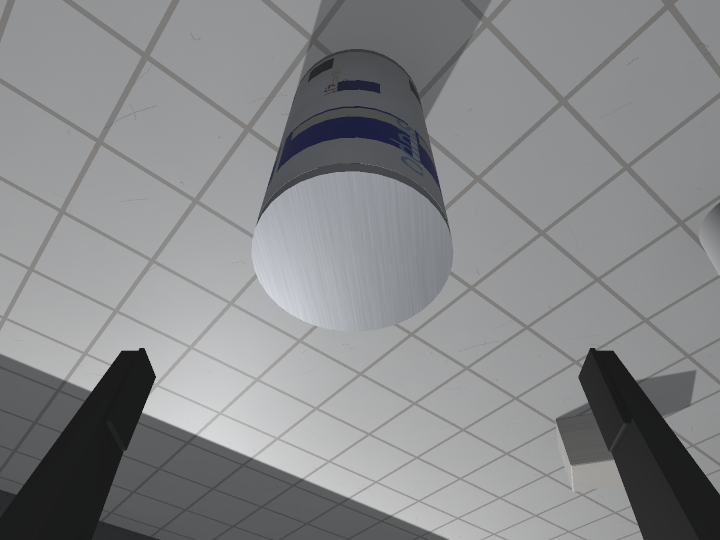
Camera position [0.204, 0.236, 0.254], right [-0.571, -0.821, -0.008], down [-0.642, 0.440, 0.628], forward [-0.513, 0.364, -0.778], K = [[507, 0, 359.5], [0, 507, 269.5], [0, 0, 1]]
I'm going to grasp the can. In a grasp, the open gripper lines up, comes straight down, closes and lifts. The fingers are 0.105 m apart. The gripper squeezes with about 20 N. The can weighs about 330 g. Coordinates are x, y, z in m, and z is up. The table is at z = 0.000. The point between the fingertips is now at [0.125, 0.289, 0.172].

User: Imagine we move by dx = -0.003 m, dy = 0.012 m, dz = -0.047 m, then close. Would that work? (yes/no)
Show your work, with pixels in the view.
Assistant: Open fingertips: [181, 271] and [502, 270]
Their height above the table: 0.125 m
Way in: clear.
Between the pads: nothing. They close 0.003 m short of it.
Answer: no
